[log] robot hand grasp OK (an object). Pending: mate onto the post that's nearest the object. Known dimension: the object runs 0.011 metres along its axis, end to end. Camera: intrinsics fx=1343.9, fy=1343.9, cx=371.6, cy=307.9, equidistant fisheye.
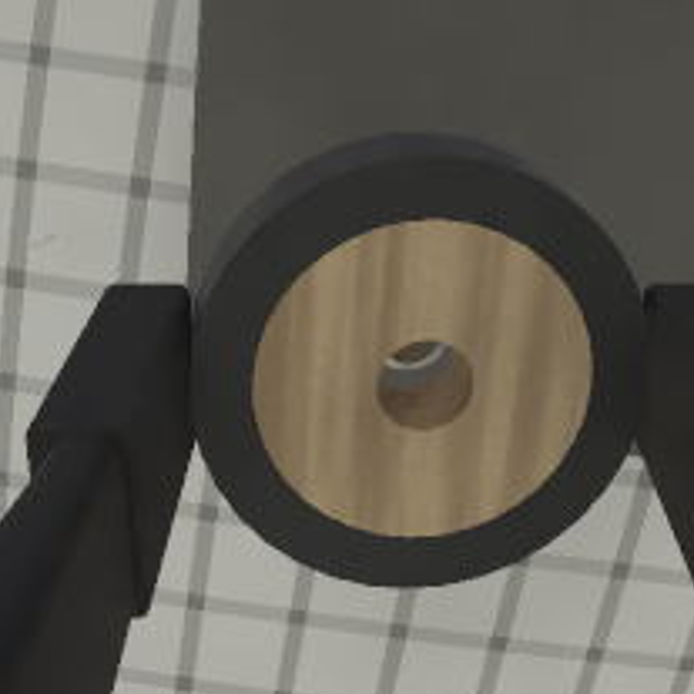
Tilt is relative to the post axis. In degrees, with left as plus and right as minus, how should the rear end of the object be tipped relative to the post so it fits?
+5°
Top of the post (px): [408, 334]
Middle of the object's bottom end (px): [409, 345]
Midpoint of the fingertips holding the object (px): [417, 364]
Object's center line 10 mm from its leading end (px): [423, 380]
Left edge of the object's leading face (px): [193, 383]
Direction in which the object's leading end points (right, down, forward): [-0.12, -0.33, 0.94]
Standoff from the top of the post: 3.5 mm
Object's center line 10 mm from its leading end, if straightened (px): [414, 381]
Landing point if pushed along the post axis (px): [407, 334]
